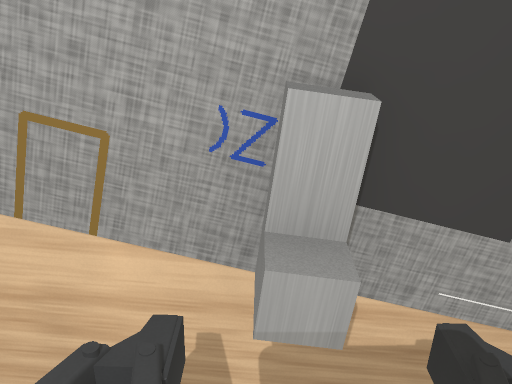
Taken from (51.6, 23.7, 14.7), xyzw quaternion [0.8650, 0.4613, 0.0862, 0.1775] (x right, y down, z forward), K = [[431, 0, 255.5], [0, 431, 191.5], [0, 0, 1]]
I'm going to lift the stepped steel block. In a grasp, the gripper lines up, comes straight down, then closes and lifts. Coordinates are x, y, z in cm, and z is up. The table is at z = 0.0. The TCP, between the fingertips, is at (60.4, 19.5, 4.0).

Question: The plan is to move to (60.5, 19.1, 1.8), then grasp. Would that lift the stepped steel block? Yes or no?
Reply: Yes

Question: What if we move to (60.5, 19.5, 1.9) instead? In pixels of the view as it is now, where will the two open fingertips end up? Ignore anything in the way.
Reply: (196, 300) and (411, 306)

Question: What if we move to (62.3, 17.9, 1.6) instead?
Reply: (191, 345) and (392, 351)

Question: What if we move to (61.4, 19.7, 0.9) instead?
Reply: (218, 297) and (419, 303)
